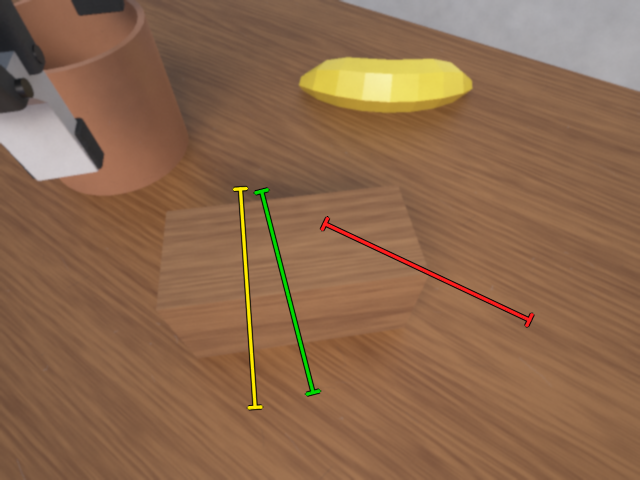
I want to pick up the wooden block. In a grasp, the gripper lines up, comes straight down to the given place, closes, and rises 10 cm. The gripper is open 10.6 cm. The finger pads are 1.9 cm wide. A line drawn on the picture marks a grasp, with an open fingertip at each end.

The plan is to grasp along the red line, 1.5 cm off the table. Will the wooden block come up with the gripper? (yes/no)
no
